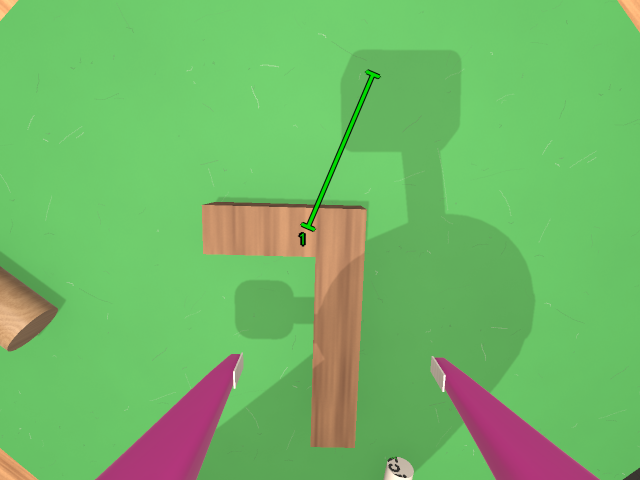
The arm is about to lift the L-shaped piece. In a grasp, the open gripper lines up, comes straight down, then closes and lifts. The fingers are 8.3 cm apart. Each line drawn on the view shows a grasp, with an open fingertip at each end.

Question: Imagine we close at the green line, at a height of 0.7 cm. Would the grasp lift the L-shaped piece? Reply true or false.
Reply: false

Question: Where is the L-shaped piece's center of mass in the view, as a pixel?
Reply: (314, 297)
